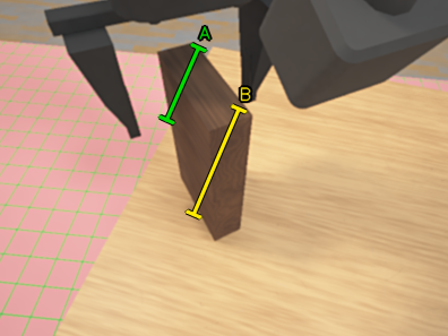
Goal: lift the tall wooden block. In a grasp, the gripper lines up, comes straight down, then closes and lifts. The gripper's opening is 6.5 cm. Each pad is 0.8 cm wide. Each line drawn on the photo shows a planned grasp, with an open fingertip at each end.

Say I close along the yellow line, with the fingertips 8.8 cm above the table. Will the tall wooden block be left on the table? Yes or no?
Yes
